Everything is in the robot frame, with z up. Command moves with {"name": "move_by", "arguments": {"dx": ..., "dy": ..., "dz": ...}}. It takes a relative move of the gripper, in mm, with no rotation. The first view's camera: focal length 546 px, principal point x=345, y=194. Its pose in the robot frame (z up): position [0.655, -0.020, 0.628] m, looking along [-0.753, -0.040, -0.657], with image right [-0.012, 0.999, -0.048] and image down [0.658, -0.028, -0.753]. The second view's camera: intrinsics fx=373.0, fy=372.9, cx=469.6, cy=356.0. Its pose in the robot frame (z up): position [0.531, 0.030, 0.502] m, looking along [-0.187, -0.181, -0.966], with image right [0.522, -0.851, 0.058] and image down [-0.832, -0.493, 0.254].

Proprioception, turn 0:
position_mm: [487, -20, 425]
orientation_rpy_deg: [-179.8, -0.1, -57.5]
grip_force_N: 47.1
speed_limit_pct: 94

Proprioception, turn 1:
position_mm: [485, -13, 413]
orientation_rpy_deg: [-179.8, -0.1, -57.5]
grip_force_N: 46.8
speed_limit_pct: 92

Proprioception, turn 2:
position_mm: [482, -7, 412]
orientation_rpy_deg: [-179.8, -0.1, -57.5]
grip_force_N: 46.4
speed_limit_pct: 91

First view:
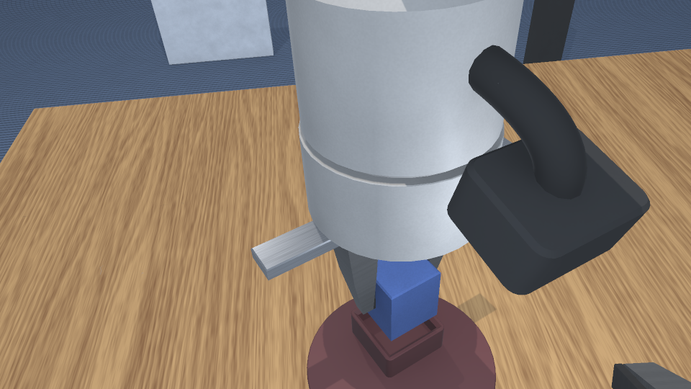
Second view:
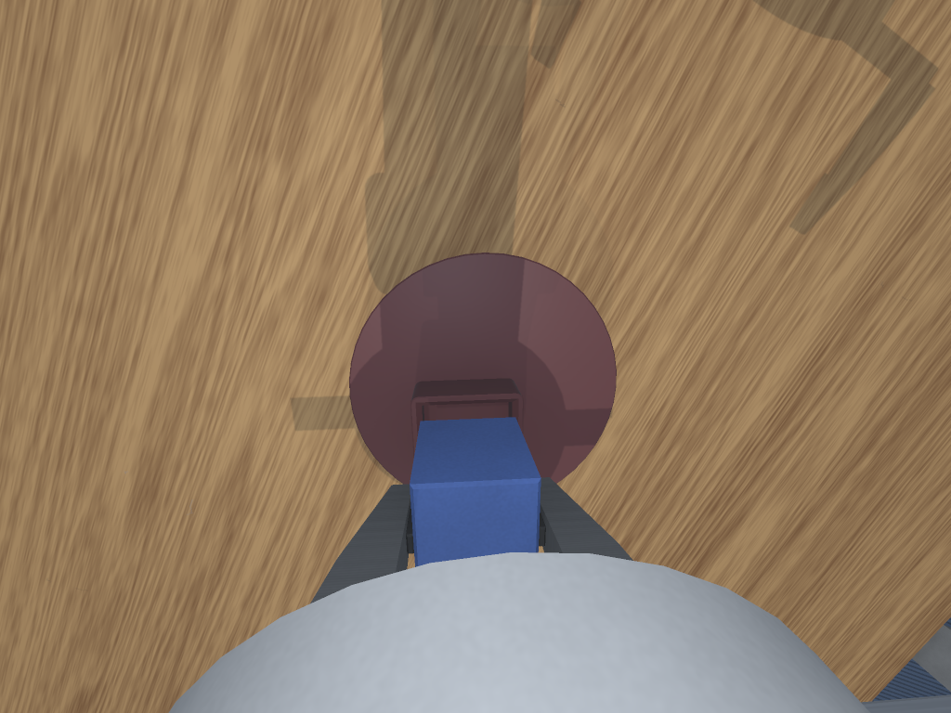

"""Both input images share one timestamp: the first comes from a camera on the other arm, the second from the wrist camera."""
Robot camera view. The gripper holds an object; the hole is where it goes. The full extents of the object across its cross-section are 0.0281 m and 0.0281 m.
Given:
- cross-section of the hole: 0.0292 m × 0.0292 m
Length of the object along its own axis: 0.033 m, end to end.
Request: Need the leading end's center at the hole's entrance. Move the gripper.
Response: {"name": "move_by", "arguments": {"dx": 0, "dy": 0, "dz": -8}}
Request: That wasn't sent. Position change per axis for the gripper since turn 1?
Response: [-3, 6, -1]
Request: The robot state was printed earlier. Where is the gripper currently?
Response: [482, -7, 412]
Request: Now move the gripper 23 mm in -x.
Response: {"name": "move_by", "arguments": {"dx": -23, "dy": 0, "dz": 0}}
